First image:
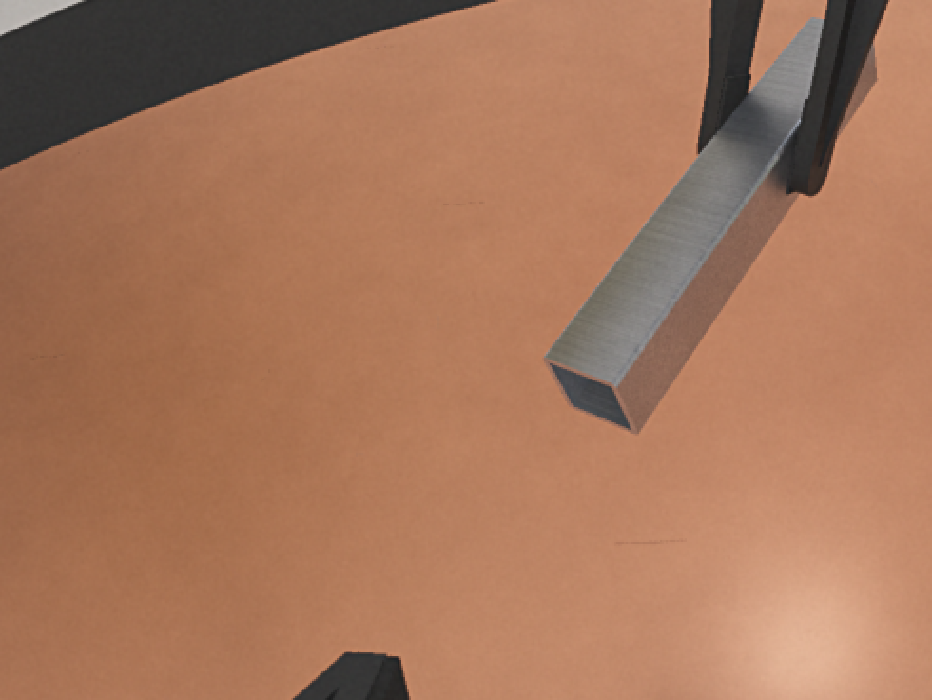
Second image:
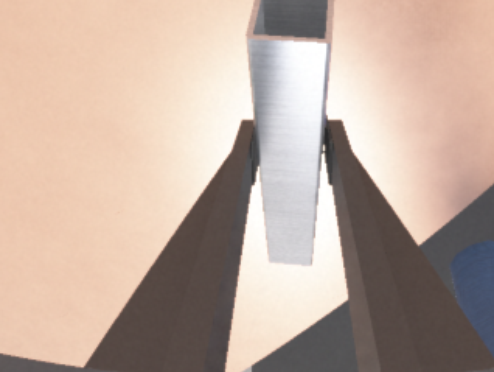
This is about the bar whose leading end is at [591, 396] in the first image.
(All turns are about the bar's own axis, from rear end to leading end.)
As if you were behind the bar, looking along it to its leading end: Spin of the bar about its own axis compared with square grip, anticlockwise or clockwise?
Clockwise
